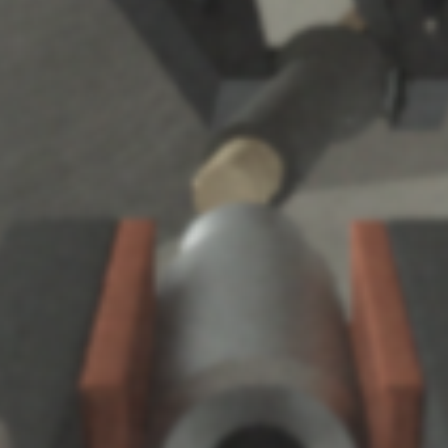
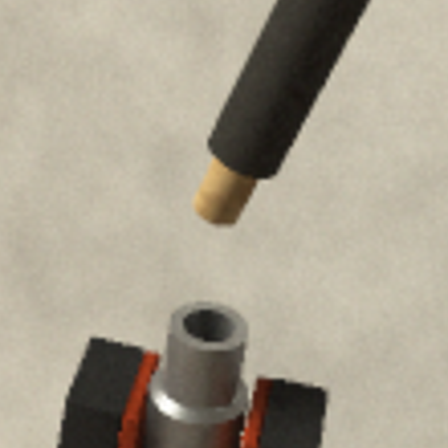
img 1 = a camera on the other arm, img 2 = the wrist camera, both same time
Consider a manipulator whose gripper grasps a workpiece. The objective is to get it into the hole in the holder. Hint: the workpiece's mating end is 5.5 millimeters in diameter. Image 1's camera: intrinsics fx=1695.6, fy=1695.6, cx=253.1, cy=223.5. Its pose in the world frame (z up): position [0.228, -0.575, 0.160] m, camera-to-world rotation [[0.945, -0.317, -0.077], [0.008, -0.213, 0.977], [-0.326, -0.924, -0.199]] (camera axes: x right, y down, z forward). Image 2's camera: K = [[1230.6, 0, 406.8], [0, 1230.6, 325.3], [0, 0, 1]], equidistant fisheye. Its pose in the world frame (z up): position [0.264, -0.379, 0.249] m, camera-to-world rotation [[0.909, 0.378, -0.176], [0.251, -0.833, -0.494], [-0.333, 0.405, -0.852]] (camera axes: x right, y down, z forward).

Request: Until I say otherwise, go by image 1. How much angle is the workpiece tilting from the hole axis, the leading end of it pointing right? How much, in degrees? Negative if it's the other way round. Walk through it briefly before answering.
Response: Leading end at (225, 196)
50 mm back along its center line: (341, 68)
If it were straight, that would be at (221, 63)
The difference has a component of 119.0 px right
At about 9.24 px/mm, that's 119.0 / 9.24 = 12.9 mm
Its tail end leans asin(12.9 / 50) = 15° that way, so its leading end points left
Answer: -15
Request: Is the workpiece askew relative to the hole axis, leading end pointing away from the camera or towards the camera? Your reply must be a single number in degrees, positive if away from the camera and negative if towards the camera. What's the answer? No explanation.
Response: -1
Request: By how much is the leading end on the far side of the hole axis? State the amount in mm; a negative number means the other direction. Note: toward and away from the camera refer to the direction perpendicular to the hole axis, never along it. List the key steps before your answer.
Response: Image 1: leading end at (225, 196), hole at (246, 265)
Image 2: leading end at (215, 211), hole at (209, 325)
Let g be the gap along the axis, d the offset away from image 1's camera, and s the offset to the right in image 1
s ≈ -1.3 mm
In image 1 it looks 5.6 mm out along the axis: 0.33 g - 0.94 d - 0.02 s = 5.6
In image 2 it looks 12.6 mm out along the axis: 0.8 g + 0.6 d - 0.07 s = 12.6
Solving: g = 15.9 mm, d = -0.3 mm
Answer: -0.3
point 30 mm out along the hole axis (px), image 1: (239, 154)
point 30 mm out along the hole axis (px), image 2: (246, 101)
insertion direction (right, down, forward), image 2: [-0.22, 0.79, 0.58]
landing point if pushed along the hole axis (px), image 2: (197, 325)
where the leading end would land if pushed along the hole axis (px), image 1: (227, 260)
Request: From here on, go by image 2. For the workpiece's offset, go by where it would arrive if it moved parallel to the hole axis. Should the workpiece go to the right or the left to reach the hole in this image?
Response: The right
